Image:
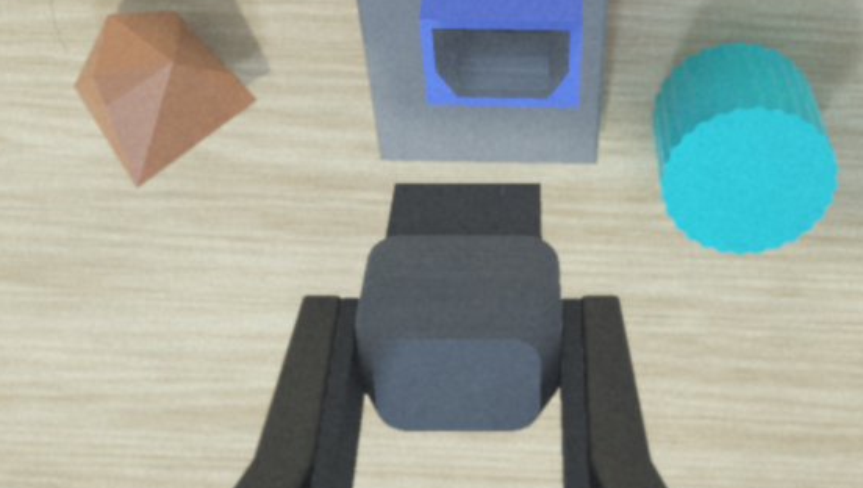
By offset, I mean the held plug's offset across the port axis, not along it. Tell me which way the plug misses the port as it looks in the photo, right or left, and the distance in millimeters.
Left, 3.1 millimeters
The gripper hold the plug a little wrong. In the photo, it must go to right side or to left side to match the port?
Right side
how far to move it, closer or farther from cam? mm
closer, 3.6 mm
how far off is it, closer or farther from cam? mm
farther, 3.6 mm
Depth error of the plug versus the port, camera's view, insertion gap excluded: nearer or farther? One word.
farther
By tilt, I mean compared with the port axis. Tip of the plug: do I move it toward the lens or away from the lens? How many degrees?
Toward the lens, 18°
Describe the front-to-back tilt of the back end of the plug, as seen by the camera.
Leaning toward the camera
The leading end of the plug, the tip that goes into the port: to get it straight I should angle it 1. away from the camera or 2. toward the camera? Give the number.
2
